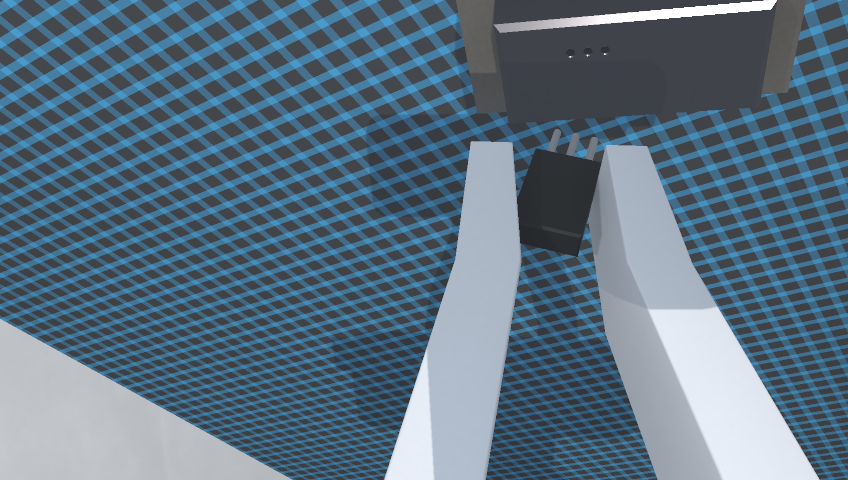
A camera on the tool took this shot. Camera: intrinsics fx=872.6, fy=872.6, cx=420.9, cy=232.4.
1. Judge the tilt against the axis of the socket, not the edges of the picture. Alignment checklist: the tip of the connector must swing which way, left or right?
left
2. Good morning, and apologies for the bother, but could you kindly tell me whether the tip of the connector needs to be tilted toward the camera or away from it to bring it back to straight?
Toward
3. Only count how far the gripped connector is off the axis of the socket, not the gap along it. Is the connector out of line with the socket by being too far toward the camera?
Yes
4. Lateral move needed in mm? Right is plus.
2 mm
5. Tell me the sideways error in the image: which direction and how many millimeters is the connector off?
Left, 2 mm
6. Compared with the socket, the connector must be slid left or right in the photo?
Right
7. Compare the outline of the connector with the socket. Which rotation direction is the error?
Clockwise
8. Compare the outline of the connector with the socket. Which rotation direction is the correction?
Counterclockwise
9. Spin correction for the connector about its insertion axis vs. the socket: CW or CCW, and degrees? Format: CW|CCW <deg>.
CCW 10
